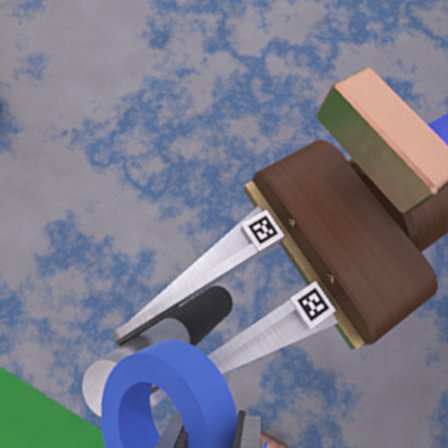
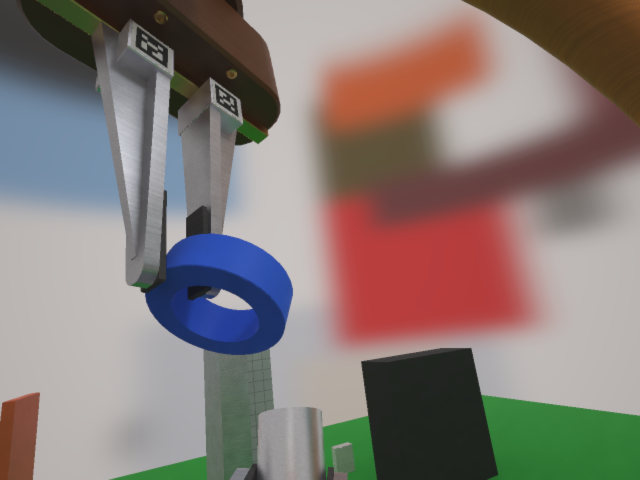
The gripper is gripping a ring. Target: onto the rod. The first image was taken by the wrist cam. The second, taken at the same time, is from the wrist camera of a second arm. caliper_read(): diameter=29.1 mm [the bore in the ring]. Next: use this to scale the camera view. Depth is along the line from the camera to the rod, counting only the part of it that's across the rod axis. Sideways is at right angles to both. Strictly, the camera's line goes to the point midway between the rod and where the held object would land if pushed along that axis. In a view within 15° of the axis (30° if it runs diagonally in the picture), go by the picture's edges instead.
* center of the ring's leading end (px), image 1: (181, 411)
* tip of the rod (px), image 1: (106, 389)
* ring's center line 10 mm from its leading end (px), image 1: (160, 425)
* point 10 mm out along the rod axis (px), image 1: (91, 400)
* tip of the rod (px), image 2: (290, 413)
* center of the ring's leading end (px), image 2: (215, 316)
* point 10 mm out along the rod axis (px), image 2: (290, 386)
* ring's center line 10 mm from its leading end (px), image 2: (225, 293)
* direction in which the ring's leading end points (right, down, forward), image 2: [-0.12, 0.65, -0.75]
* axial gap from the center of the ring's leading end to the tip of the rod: 0.0235 m
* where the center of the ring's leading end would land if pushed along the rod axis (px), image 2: (206, 392)
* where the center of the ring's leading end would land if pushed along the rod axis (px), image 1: (206, 379)
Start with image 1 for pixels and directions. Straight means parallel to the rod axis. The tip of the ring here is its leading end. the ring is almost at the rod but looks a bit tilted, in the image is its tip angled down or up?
its tip is angled down.
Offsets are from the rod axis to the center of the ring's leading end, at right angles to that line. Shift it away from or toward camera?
Away
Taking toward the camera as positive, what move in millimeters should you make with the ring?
-38.2 mm
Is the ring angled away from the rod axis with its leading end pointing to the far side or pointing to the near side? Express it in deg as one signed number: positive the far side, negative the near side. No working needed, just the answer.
-12
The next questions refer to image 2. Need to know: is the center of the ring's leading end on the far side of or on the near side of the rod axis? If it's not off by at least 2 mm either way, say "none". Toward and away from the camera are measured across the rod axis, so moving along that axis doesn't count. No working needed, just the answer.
near side
